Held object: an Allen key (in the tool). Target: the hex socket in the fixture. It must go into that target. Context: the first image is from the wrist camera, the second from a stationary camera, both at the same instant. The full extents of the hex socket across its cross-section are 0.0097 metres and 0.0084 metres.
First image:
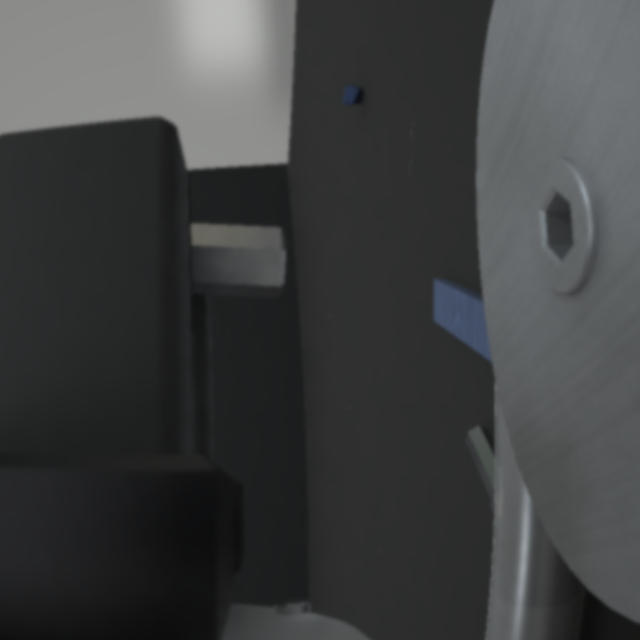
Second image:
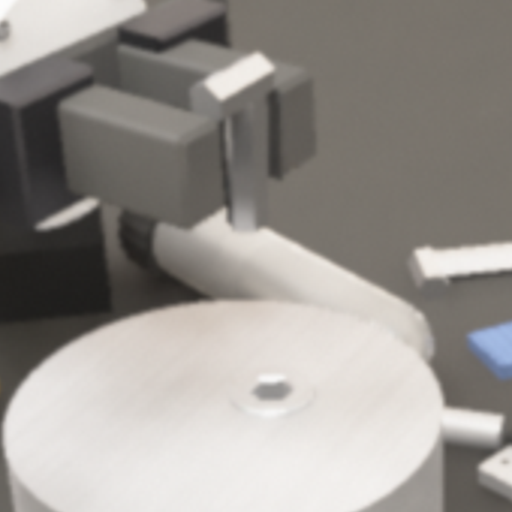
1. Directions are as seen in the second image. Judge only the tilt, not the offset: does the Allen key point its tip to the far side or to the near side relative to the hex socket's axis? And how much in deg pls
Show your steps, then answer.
If it were straight, the Allen key would be seen about 63° from end-on
It's seen about 58° from end-on
Its back end leans 63 - 58 = 5° to the near side, so its tip points to the far side
Final answer: 5° to the far side

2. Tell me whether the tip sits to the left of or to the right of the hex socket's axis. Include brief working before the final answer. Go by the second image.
Tip at [247, 224], hex socket at [272, 388]
Gap along the axis ≈ 39.1 mm
Pushed straight in, it lands at [258, 384]
Its miss has a component of 13.3 px left
Scale that way ≈ 4.59 px/mm
Offset = 13.3 / 4.59 = 2.9 mm
Final answer: left

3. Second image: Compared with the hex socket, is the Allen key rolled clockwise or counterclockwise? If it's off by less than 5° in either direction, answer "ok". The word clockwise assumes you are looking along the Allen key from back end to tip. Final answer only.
clockwise

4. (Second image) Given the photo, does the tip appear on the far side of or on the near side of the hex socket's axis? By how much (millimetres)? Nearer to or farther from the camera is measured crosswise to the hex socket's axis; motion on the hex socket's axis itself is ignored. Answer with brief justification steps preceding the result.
The second image: tip at [247, 224], hex socket at [272, 388]
The first image: tip at [283, 263], hex socket at [555, 226]
Let g be the gap along the axis, d the offset away from the second image's camera, and s the offset to the right in the second image
s ≈ -2.9 mm
In the second image it looks 34.1 mm out along the axis: 0.84 g + 0.54 d = 34.1
In the first image it looks 3.1 mm across the axis (down is positive): 0.91 d - 0.42 s = 3.1
Solving: g = 39.3 mm, d = 2.1 mm
Final answer: 2.1 mm to the far side

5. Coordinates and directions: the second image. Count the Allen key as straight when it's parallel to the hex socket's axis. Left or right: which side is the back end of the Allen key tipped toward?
Right

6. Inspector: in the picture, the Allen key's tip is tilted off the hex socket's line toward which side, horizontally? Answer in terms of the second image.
Left
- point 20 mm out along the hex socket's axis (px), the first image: [424, 231]
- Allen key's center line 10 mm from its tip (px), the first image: [204, 259]
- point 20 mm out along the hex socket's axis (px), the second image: [267, 308]
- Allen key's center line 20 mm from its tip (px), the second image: [245, 139]
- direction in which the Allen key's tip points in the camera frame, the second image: [0.01, 0.81, 0.59]
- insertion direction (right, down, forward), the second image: [0.05, 0.86, 0.51]
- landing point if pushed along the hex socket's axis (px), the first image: [562, 249]
